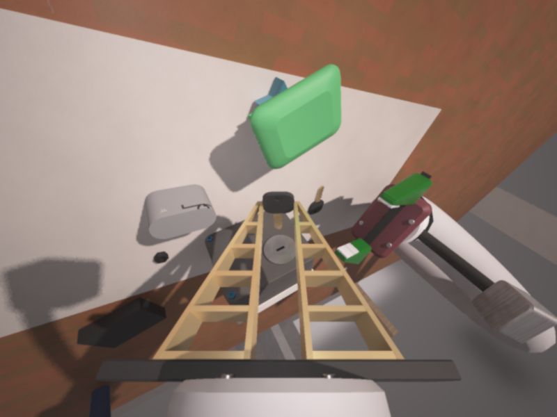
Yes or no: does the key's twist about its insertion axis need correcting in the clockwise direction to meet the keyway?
No

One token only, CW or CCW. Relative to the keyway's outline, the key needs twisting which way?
CCW

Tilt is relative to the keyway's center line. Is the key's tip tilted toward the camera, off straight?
No.

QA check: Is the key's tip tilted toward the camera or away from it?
The tip is tilted 7° away from the camera.

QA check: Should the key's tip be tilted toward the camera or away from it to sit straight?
The tip should be tilted 7° toward the camera.

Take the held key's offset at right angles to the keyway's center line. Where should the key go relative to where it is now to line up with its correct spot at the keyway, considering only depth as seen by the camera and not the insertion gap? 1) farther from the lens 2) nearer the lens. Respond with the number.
2
